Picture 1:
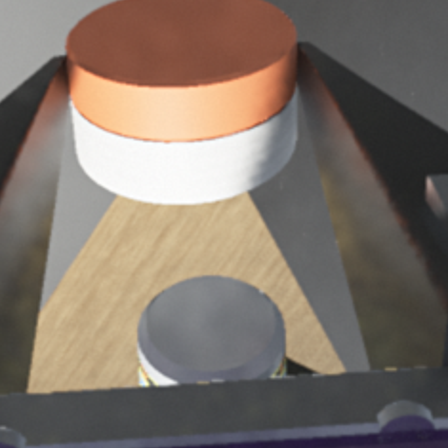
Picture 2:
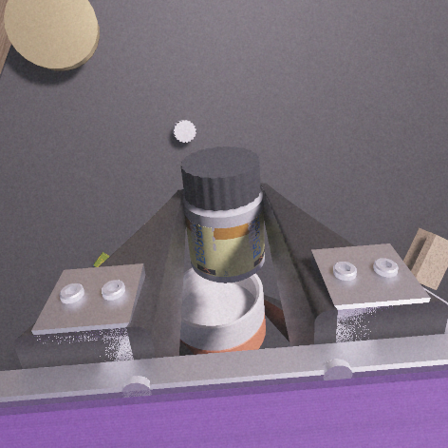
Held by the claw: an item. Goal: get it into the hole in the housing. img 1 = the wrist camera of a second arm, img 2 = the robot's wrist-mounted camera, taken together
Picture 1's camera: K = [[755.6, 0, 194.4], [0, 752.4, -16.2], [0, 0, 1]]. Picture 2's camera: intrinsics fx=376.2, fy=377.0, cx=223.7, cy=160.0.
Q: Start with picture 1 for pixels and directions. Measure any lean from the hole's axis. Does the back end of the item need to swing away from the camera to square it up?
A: Yes
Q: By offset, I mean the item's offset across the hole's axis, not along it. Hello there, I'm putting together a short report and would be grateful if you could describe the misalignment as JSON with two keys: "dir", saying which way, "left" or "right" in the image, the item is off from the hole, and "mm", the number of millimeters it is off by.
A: {"dir": "right", "mm": 3.0}
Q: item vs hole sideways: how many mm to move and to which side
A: 3.0 mm, left
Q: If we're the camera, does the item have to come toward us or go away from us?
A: away from us
